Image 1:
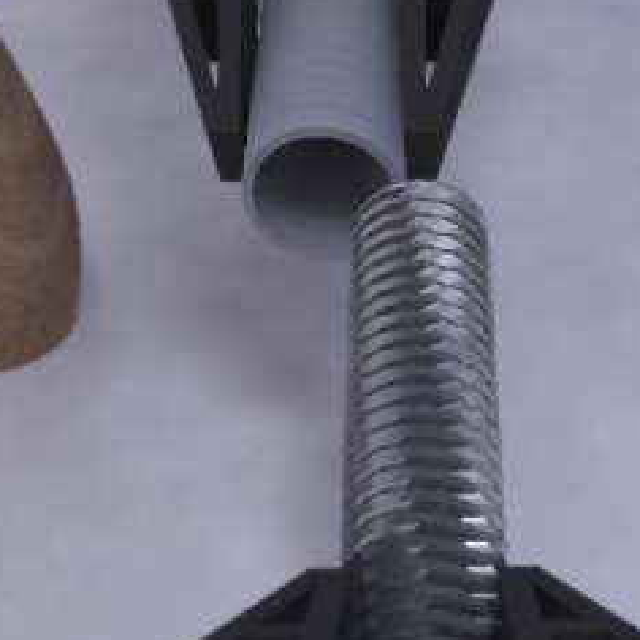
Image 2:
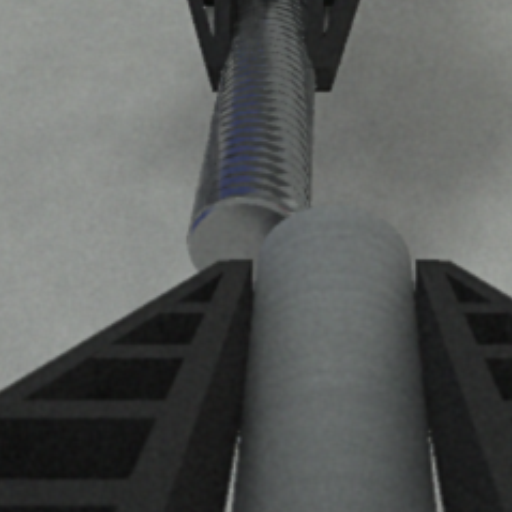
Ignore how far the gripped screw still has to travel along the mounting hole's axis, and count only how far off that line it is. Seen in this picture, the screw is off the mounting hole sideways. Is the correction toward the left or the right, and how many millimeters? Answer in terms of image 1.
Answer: Toward the left, 13.8 mm
